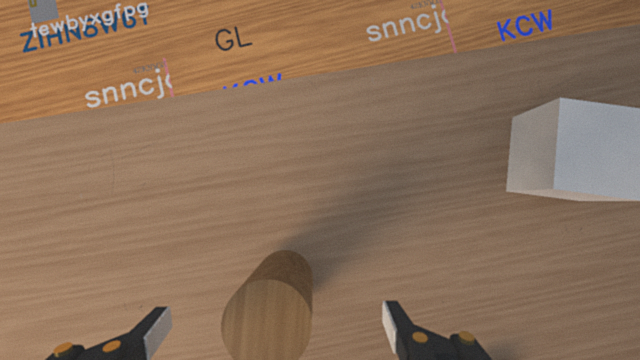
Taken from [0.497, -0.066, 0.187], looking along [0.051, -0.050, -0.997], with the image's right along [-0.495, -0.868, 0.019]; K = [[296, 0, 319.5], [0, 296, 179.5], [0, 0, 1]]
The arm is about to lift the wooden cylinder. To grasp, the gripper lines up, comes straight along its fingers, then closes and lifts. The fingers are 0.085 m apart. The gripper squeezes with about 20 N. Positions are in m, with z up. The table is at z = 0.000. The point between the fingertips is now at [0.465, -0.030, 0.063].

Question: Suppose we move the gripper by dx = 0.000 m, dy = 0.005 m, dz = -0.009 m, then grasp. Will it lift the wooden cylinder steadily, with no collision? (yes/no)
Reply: yes

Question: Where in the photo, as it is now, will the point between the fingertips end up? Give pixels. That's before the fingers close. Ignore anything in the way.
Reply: [271, 311]

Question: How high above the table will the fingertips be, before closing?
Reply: 0.054 m
